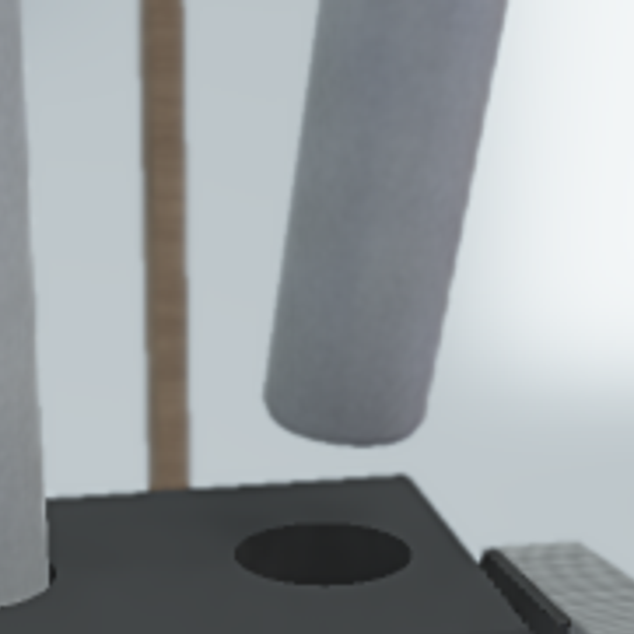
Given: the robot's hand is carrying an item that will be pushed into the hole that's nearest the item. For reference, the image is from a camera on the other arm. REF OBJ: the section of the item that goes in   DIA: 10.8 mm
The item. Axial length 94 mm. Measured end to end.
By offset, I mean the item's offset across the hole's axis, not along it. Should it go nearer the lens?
Yes
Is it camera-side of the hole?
No.
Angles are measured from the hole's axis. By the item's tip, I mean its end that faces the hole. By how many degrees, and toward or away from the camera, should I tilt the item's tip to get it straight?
4 degrees, toward the camera.
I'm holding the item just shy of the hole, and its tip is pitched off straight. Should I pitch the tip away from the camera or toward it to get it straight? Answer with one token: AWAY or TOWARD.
TOWARD
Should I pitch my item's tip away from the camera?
No.
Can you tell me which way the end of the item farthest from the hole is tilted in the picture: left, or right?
Right
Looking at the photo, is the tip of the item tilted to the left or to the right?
To the left.
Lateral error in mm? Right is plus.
0.9 mm
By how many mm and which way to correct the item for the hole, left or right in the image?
0.9 mm left
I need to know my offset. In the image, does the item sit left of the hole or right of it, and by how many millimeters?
Right of it, 0.9 mm
